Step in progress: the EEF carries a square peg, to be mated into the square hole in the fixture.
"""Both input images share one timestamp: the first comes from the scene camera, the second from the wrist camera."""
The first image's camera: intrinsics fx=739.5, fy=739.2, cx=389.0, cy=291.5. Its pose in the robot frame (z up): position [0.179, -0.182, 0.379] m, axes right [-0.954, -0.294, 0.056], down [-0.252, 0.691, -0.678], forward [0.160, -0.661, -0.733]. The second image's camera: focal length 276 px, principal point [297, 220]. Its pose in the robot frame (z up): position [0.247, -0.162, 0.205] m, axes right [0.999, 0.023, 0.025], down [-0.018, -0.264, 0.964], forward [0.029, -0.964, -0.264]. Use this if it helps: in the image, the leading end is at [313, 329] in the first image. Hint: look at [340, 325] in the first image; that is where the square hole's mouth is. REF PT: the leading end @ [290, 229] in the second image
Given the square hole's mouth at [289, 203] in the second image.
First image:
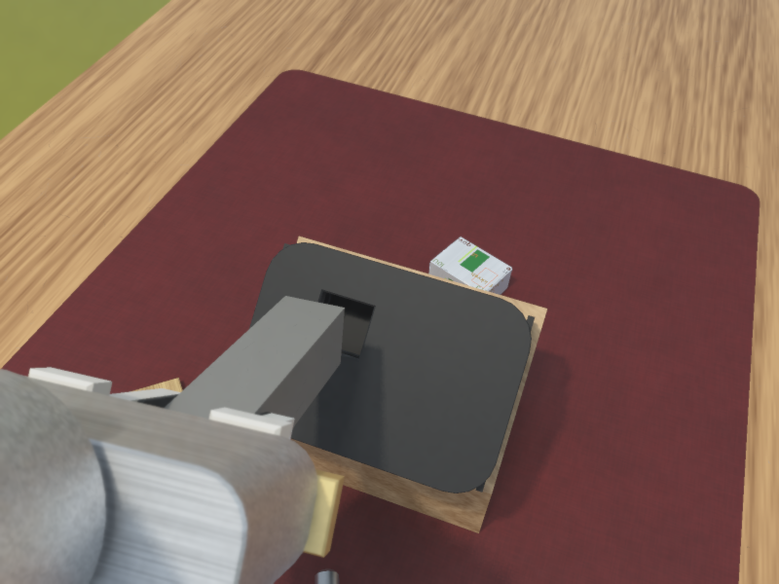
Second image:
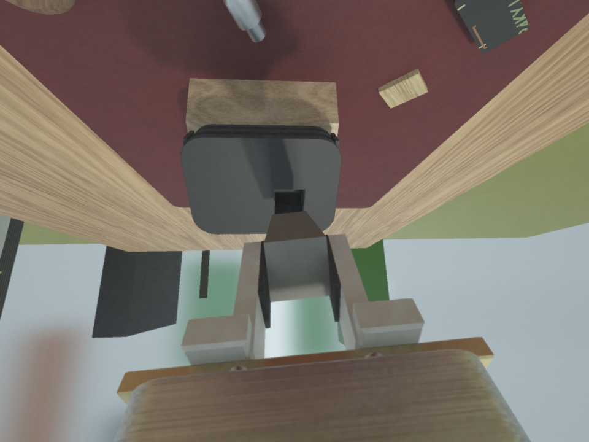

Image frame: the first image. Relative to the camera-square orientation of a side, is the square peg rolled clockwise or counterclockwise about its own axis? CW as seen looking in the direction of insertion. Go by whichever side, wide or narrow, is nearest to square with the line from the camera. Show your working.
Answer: Across its leading end, its midline runs from [284, 323] to [342, 336]
Square to the camera, that would run from [289, 309] to [336, 350]
So it's rolled about 34° counterclockwise
Final answer: counterclockwise

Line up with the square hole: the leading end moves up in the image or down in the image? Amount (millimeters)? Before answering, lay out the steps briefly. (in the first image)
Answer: Leading end at [313, 329], square hole at [340, 325]
Gap along the axis ≈ 41.2 mm
Pushed straight in, it lands at [339, 329]
Its miss has a component of 4.6 px down in the image
Scale that way ≈ 2.29 px/mm
Offset = 4.6 / 2.29 = 2.0 mm
Final answer: up, 2.0 mm

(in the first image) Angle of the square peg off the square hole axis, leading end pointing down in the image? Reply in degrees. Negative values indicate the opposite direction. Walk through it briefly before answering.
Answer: Leading end at [313, 329]
50 mm back along its center line: [257, 392]
If it were straight, that would be at [268, 329]
The difference has a component of 63.6 px down in the image
At about 3.14 px/mm, that's 63.6 / 3.14 = 20.3 mm
Its rear end leans asin(20.3 / 50) = 24° that way, so its leading end points up in the image
Final answer: -24

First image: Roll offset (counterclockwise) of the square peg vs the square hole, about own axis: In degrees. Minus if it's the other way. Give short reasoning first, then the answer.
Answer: Across its leading end, its midline runs from [284, 323] to [342, 336]
Matched to the square hole, that would run from [284, 321] to [342, 338]
So it's rolled about 6° counterclockwise
Final answer: 6

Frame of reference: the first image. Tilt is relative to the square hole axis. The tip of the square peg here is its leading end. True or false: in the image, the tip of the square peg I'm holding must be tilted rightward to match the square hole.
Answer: False

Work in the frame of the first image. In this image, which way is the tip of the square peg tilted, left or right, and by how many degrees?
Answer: Right, 6 degrees

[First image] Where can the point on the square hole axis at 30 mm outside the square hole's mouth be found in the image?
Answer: [321, 324]

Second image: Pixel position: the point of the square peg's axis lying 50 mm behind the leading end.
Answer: [293, 246]

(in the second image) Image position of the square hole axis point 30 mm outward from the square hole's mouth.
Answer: [290, 223]

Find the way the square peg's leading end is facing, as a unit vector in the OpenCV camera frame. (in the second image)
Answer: [-0.05, -0.14, 0.99]

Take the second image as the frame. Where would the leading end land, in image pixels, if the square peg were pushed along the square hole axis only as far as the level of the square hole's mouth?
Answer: [288, 201]
